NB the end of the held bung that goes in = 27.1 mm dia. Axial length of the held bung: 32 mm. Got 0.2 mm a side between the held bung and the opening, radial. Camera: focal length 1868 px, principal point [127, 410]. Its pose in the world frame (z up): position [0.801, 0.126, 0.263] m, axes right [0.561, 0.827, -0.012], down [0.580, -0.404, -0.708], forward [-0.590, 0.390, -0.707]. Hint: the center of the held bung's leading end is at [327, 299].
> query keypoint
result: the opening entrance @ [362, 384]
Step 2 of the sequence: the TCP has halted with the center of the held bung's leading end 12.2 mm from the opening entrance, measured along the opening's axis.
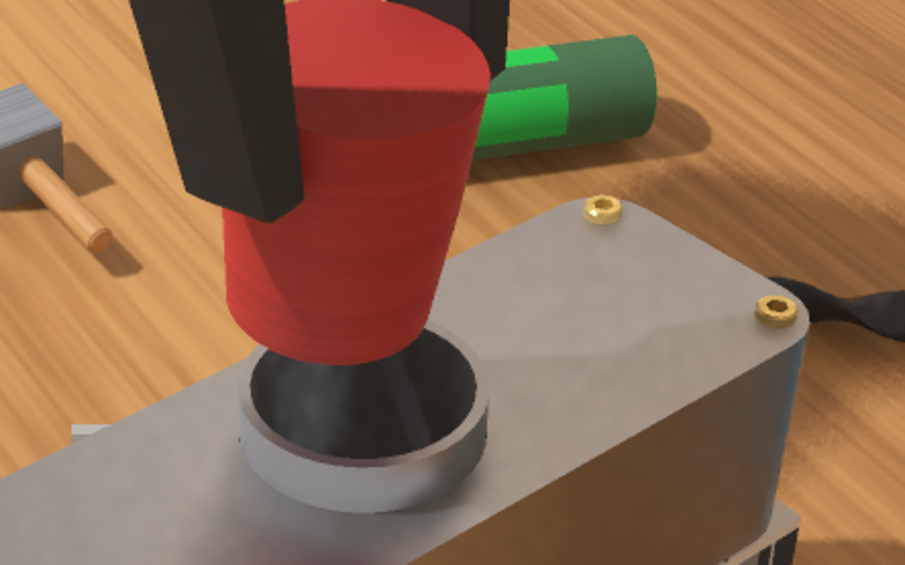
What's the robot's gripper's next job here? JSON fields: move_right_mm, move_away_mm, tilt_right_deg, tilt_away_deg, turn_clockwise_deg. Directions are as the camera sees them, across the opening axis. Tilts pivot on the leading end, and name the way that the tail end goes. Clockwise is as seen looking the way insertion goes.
{"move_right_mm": 4.2, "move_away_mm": -1.1, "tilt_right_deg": -6, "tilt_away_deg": 2, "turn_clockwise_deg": 0}
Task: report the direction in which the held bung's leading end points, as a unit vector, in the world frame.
[0.02, -0.06, -1.00]
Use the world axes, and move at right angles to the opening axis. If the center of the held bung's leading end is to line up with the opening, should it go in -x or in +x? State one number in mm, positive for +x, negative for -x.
3.5
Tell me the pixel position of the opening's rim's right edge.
[476, 384]
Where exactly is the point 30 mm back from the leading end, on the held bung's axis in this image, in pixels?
[353, 81]
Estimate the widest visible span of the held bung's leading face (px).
203 px
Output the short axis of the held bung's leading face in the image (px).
125 px
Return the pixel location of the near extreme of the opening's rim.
[363, 458]
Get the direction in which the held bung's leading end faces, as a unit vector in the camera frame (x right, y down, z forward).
[-0.02, 0.74, 0.67]
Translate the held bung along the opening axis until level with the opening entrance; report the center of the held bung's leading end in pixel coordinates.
[328, 379]
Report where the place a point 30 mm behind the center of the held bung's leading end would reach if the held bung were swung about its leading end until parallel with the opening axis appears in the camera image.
[325, 76]
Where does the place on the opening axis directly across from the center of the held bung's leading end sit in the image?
[363, 304]
